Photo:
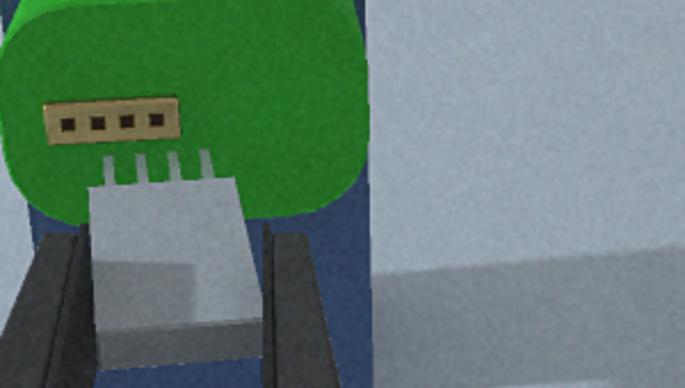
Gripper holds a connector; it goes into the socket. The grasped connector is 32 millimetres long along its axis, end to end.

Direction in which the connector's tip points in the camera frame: [-0.14, -0.48, 0.87]

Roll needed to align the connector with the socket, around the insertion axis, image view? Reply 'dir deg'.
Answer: ccw 3

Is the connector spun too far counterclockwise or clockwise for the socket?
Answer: Clockwise
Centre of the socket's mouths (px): (111, 123)

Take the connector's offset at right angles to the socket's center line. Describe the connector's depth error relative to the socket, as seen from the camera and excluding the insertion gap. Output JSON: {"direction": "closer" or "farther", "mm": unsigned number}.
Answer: {"direction": "closer", "mm": 2.5}

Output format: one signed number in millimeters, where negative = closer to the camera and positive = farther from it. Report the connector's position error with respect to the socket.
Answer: -2.5

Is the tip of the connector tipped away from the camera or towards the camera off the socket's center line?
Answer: Towards

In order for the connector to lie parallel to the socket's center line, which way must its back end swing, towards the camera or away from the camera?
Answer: Towards
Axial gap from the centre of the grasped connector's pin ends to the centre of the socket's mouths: 12.1 mm
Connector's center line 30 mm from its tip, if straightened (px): (138, 305)

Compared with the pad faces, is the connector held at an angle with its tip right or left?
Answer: Left

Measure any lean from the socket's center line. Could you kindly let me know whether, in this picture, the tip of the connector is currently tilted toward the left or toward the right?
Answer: The tip is tilted toward the left.

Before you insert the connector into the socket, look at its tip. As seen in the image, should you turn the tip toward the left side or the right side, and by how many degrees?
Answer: The right side, 8 degrees
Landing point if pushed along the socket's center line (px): (161, 111)
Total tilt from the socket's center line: 9 deg
